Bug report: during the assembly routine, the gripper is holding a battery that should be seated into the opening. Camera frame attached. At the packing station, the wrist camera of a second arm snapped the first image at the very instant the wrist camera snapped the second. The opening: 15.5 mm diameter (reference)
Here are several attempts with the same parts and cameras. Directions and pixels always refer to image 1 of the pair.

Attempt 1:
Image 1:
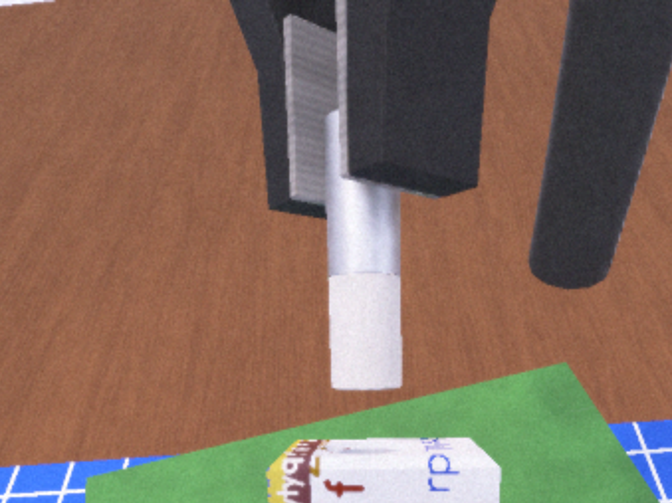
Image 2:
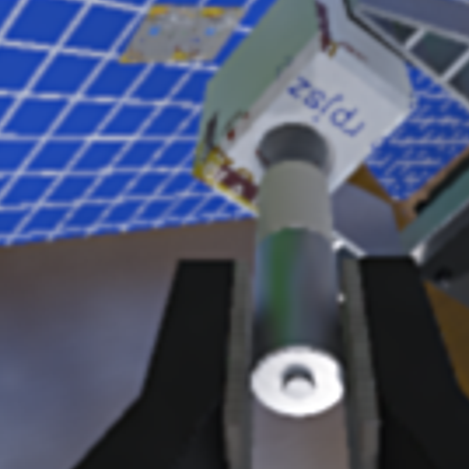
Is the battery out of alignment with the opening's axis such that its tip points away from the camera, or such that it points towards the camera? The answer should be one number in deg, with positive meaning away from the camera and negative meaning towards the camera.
0
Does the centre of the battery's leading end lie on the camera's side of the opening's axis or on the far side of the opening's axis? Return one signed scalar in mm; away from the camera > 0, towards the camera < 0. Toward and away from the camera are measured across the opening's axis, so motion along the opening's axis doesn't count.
0.0
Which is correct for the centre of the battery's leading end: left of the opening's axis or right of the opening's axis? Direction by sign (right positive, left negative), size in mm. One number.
0.0
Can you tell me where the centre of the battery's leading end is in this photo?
(366, 388)
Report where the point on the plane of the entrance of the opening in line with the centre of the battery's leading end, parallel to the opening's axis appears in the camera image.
(367, 446)

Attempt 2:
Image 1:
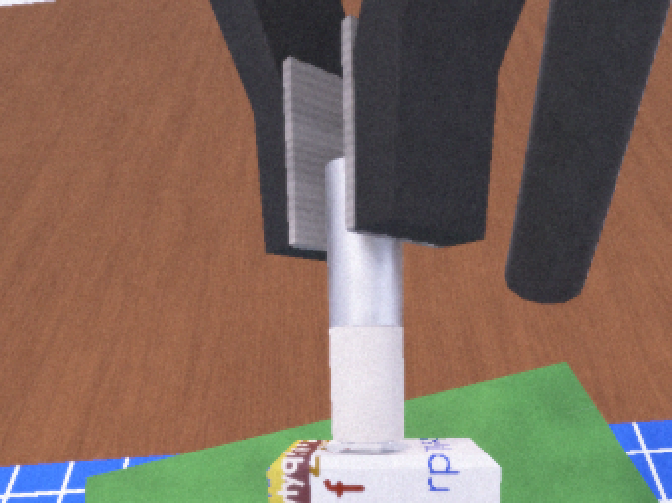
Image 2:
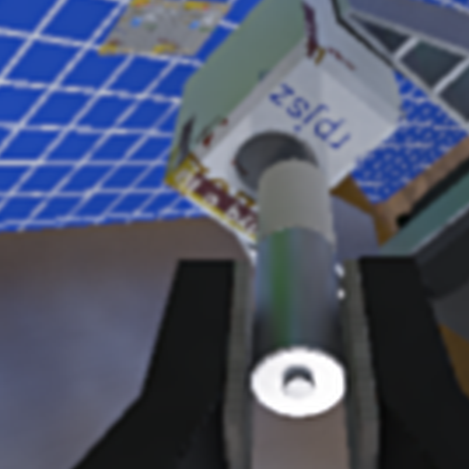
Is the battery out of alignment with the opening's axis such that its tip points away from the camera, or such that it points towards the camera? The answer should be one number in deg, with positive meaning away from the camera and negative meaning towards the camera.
0
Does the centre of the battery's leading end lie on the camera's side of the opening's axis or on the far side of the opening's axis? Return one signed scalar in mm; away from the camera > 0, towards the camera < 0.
-5.5
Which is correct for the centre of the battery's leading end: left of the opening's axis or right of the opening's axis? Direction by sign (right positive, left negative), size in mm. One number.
0.3
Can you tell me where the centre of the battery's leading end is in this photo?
(368, 439)
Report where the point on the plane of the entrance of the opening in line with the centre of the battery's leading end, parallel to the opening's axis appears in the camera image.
(368, 450)

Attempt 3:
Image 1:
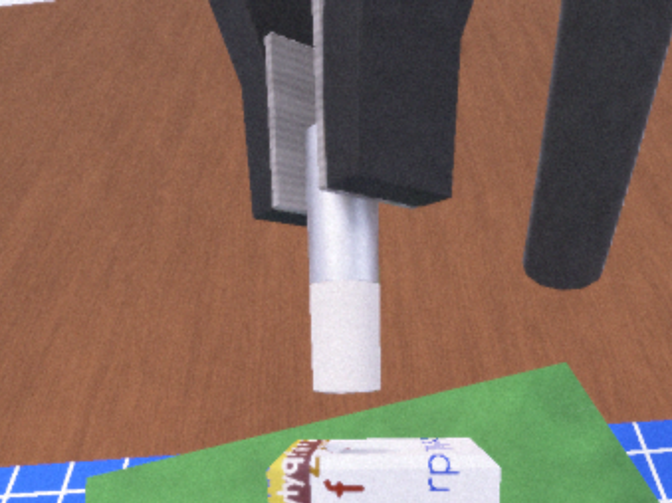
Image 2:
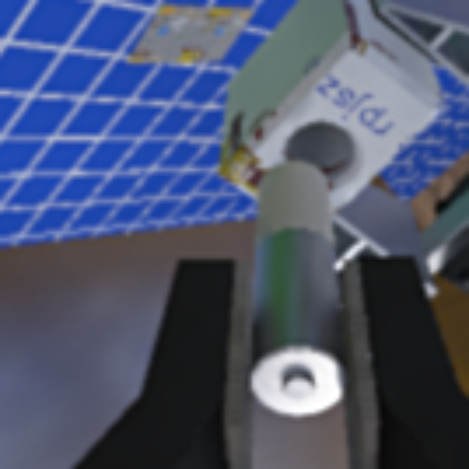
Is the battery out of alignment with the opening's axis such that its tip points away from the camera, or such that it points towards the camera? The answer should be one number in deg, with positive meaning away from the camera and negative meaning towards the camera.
0
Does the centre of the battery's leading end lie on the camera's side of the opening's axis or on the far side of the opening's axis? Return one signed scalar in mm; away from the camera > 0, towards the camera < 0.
4.3
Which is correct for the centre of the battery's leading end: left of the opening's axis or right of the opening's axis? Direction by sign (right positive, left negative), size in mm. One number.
-4.1
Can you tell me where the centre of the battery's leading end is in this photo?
(347, 391)
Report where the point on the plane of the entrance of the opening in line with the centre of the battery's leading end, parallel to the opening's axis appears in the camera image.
(348, 444)

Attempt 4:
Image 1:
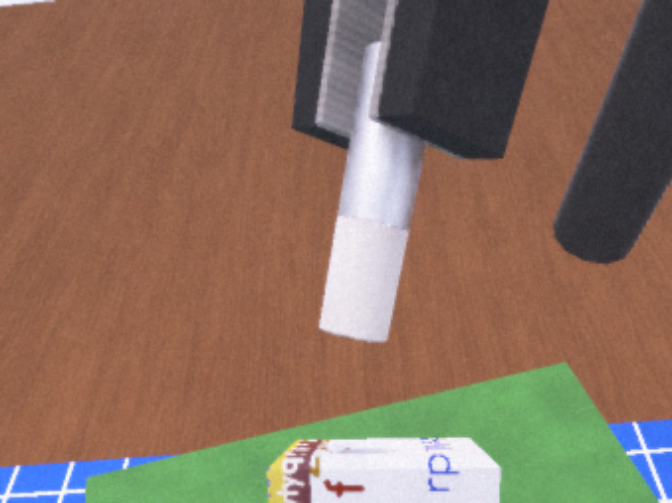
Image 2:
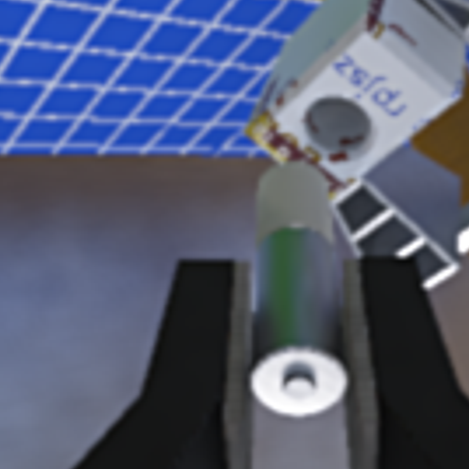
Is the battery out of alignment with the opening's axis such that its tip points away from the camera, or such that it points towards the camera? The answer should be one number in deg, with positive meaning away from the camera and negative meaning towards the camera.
8
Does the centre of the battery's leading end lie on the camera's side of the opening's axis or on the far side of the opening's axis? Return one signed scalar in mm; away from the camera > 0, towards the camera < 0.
4.0
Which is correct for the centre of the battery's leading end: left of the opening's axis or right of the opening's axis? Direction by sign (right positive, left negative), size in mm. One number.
-2.6
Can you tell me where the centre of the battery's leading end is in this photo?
(352, 335)
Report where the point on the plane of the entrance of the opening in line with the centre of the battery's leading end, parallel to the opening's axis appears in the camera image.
(355, 444)

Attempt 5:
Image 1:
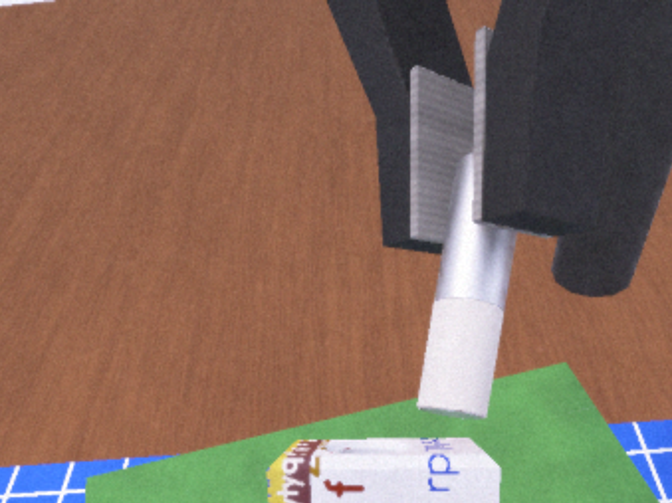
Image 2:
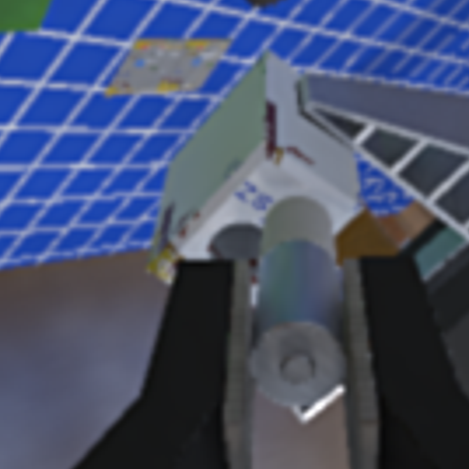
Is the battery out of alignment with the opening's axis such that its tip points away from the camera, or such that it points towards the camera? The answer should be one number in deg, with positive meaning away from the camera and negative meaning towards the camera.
-10
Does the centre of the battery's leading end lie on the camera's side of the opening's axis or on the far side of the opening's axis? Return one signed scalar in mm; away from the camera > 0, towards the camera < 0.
-0.6
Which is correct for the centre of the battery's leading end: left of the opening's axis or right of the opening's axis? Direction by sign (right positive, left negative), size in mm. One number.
17.3
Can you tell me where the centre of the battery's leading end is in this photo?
(451, 414)
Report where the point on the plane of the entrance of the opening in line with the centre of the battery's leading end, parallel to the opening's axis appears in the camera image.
(450, 446)

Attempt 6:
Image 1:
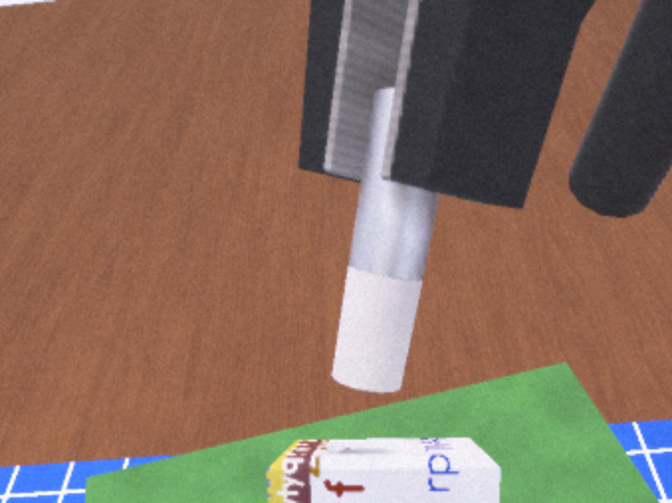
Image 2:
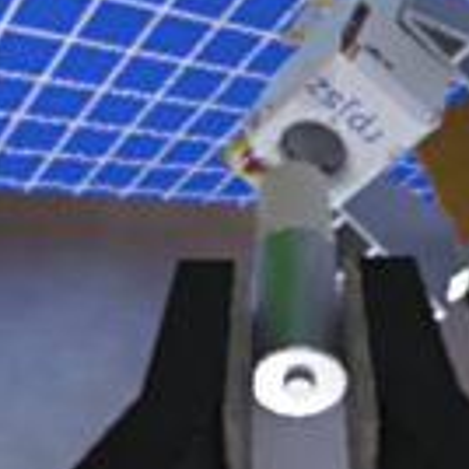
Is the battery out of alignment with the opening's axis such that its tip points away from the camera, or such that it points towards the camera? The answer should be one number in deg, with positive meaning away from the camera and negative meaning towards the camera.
13
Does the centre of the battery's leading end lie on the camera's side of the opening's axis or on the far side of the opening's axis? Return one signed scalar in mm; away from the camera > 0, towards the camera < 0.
0.0
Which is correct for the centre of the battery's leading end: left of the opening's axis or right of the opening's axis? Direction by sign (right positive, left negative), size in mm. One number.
0.0
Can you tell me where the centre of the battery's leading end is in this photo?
(366, 382)
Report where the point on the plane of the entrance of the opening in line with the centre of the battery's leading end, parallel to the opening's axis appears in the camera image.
(367, 446)
